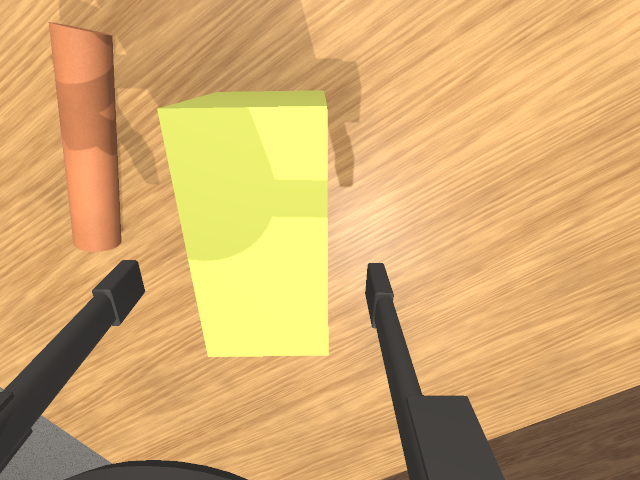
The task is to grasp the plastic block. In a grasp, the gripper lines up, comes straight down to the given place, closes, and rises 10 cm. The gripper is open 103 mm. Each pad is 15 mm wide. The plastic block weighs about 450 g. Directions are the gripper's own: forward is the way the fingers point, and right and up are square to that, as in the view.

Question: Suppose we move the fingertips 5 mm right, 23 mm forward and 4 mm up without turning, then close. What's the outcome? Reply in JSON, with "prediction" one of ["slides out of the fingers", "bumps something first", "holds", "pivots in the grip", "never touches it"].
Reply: {"prediction": "holds"}
